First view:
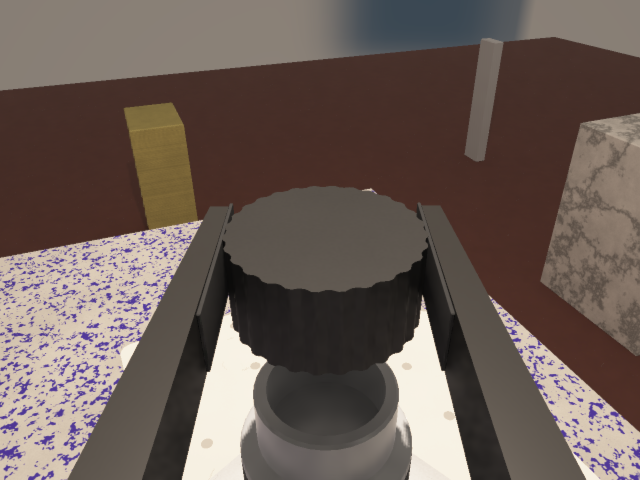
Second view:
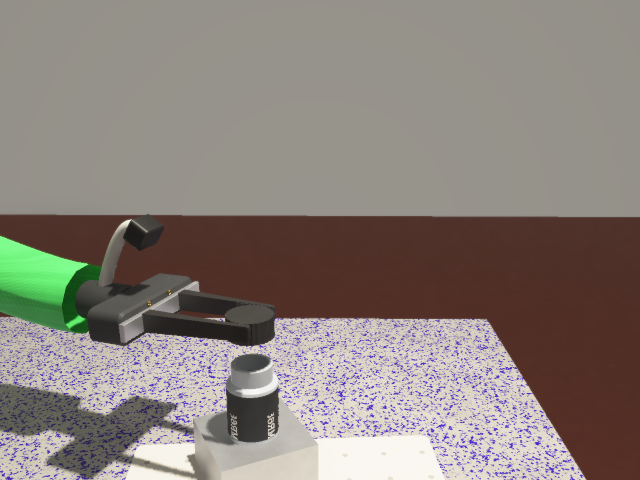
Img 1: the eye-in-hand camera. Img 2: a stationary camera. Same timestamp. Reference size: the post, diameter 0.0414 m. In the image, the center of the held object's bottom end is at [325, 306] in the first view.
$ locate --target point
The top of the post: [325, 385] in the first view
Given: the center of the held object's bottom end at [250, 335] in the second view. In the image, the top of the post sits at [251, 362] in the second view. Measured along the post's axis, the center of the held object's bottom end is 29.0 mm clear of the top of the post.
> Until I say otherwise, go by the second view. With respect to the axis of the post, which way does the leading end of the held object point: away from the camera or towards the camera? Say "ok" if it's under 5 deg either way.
ok
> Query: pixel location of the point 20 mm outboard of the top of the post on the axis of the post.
[251, 344]
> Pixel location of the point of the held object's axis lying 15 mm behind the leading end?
[249, 321]
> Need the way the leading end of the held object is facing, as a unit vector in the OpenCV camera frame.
[0.00, 0.96, 0.28]
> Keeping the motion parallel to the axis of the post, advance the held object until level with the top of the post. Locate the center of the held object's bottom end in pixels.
[251, 362]
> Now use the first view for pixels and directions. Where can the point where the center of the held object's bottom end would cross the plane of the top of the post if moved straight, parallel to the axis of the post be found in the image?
[325, 386]
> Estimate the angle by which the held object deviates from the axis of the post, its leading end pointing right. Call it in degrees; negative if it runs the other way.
0
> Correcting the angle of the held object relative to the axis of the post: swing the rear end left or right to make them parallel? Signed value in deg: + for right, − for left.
0
